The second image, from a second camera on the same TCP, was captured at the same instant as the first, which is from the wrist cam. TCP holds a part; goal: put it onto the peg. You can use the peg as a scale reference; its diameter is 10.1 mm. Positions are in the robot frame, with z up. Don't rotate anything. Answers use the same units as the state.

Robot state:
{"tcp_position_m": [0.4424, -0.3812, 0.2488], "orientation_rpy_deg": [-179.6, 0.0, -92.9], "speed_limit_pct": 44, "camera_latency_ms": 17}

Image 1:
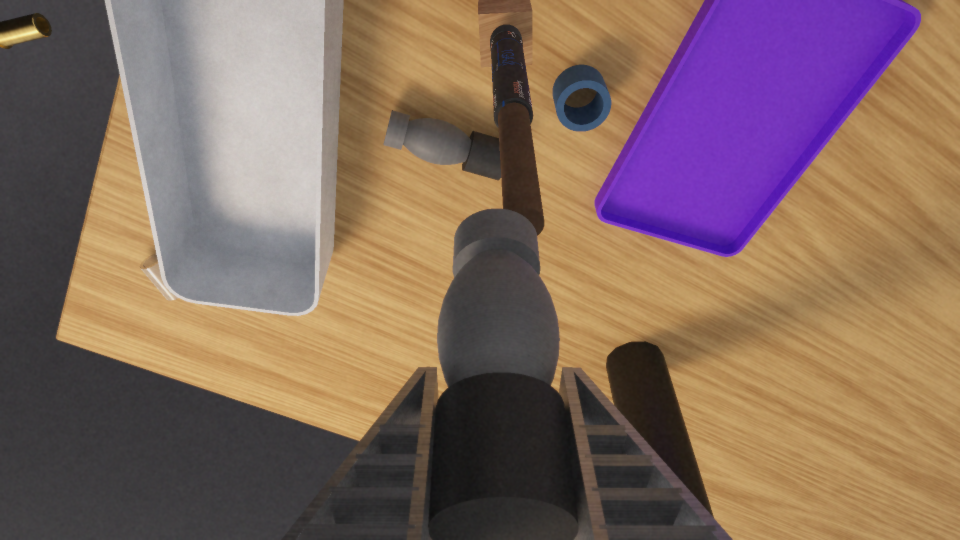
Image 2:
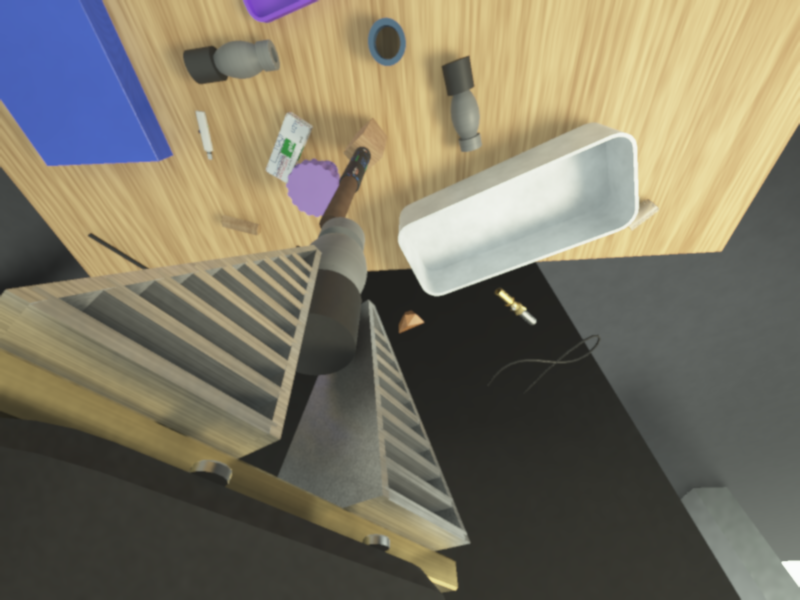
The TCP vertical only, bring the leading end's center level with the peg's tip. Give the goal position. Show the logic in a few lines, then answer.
Now at [0.4424, -0.3812, 0.2488]
Move by [0.0000, 0.0000, -0.0039]
x: 0.4424 + 0.0000 = 0.4424
y: -0.3812 + 0.0000 = -0.3812
z: 0.2488 - 0.0039 = 0.2449
Answer: [0.4424, -0.3812, 0.2449]
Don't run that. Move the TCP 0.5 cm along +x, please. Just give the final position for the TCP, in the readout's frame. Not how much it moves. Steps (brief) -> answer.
Now at [0.4424, -0.3812, 0.2488]
Move by [0.0050, 0.0000, 0.0000]
x: 0.4424 + 0.0050 = 0.4474
y: -0.3812 + 0.0000 = -0.3812
z: 0.2488 + 0.0000 = 0.2488
Answer: [0.4474, -0.3812, 0.2488]
